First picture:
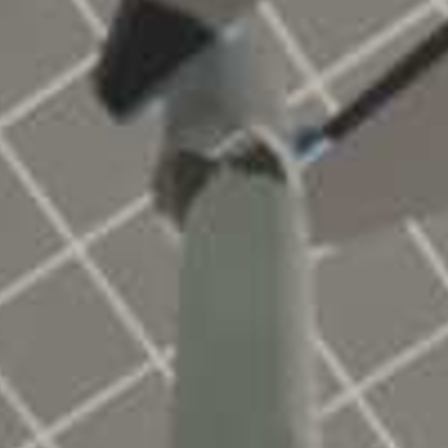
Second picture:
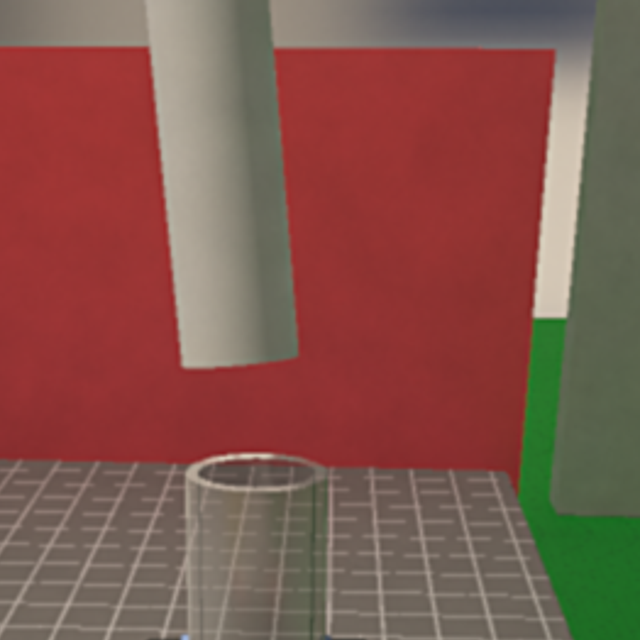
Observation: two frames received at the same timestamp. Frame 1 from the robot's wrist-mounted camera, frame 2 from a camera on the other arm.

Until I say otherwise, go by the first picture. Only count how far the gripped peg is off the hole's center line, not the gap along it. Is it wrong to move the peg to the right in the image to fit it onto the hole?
Yes

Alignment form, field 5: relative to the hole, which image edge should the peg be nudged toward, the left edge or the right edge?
Left edge

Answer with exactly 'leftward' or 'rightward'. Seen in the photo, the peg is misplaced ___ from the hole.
rightward

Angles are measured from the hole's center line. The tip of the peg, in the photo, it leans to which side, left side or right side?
right

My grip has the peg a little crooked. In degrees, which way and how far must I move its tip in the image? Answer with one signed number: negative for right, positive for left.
2°

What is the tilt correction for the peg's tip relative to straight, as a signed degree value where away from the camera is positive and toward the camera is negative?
+8°

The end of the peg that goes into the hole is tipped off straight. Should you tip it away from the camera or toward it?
away

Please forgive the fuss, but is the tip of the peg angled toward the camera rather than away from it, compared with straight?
Yes

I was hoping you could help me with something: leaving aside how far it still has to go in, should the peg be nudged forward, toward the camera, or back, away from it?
forward
